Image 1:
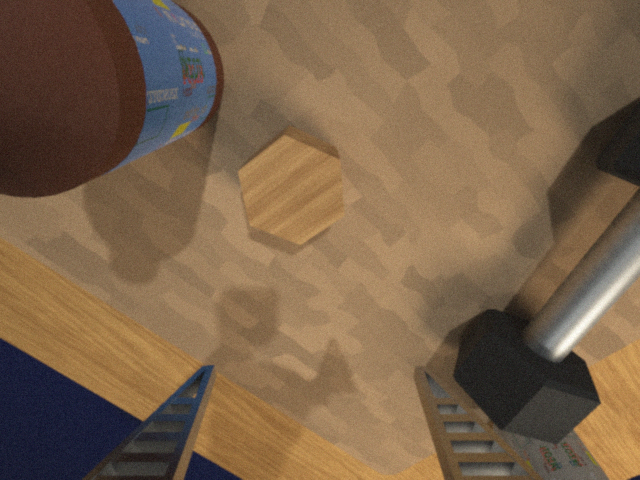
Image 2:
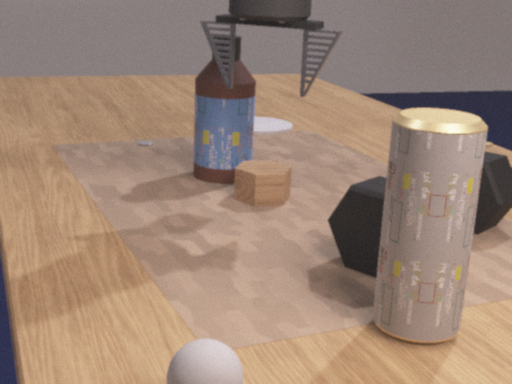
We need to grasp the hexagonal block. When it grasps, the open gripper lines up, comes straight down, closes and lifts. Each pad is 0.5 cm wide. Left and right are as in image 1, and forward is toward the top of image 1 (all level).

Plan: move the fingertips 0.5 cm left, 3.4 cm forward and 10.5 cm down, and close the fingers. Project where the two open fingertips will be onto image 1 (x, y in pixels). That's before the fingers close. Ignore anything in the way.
[250, 175] and [364, 176]

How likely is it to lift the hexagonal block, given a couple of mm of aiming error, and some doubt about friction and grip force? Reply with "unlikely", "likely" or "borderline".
borderline
